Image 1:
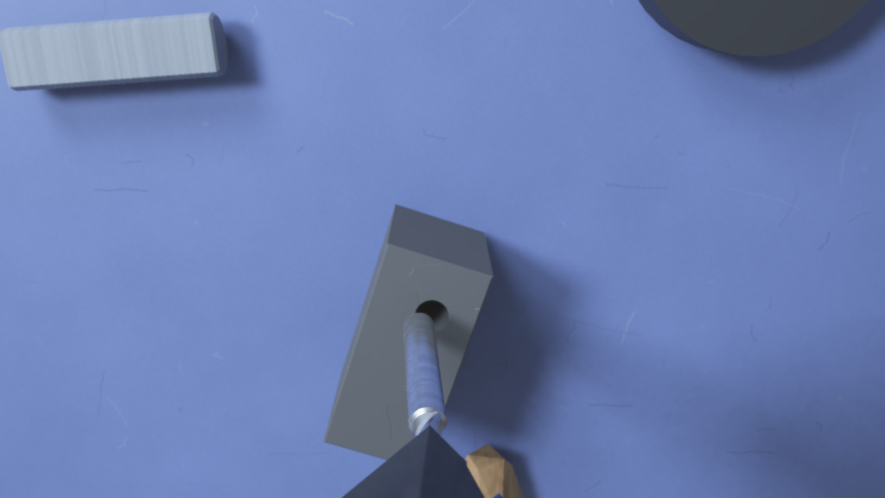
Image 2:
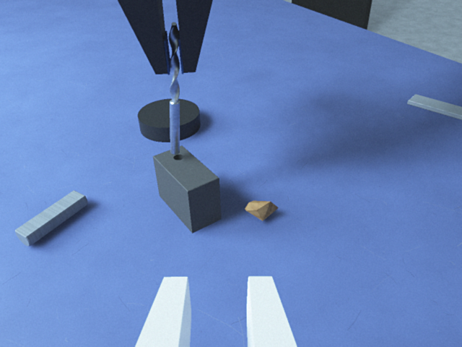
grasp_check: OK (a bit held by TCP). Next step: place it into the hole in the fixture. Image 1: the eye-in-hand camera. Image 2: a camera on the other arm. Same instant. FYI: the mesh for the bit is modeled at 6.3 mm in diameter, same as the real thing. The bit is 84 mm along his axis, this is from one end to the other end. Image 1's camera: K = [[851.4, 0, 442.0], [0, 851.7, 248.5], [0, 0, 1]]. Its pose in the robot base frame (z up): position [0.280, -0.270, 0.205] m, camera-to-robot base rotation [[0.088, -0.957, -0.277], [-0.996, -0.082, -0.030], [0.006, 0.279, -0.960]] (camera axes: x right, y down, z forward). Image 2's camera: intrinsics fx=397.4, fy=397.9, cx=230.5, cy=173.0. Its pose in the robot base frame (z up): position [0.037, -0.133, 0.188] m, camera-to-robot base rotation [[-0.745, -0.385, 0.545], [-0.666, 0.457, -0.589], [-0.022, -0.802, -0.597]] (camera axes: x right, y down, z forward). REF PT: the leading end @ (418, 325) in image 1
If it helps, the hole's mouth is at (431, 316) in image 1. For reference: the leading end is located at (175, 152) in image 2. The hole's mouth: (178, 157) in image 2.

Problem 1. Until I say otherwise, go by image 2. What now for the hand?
Swing the bit's back end 5.6° to the left, pivoting on its leading end. Shift the bit 2 mm to the right and 2 mm further from the camera. Then guide it straight in.
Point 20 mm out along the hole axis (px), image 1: (431, 353)
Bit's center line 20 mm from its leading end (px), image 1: (423, 372)
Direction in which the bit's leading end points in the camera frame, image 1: [-0.07, -0.35, 0.93]
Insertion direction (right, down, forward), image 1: [-0.01, -0.28, 0.96]
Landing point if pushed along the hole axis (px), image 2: (176, 159)
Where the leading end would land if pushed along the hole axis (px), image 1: (419, 316)
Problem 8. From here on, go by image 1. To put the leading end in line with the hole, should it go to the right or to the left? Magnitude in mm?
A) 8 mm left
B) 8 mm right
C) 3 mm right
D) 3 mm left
C
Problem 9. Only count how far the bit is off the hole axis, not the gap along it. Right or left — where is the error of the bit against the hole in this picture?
Left
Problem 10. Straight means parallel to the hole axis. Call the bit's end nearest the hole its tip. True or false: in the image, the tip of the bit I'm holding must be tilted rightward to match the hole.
True
